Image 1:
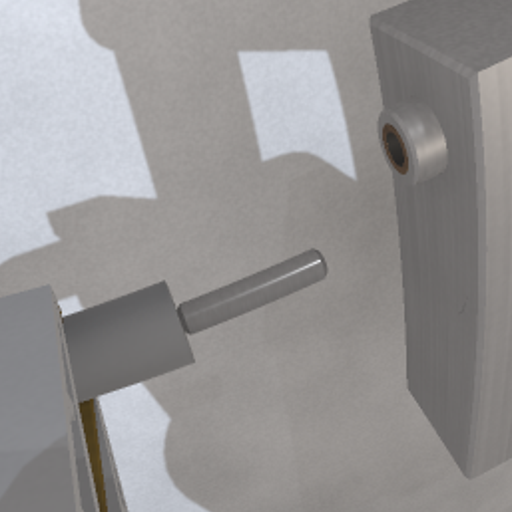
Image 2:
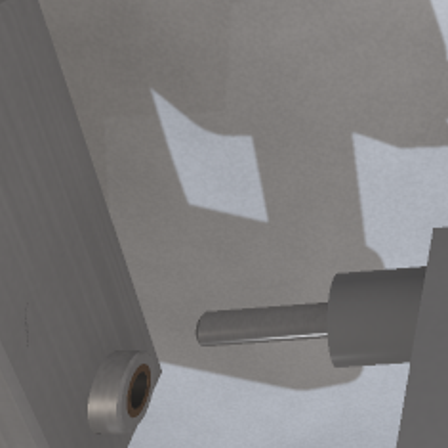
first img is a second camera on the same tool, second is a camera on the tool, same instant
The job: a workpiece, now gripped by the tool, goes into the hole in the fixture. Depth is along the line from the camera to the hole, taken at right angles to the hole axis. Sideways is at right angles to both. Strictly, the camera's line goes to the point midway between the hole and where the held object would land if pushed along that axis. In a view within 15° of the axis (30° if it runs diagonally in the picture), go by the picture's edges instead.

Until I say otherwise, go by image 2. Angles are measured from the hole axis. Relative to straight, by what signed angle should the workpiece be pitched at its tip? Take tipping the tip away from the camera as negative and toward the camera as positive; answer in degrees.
+2.4°

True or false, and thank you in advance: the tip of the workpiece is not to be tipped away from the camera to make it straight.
True

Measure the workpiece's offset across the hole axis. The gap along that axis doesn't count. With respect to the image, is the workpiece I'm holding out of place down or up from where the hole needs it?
up

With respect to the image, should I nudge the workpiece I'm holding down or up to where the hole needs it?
down

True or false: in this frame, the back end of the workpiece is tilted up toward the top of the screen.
True

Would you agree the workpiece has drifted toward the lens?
Yes

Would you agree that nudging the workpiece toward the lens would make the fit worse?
Yes
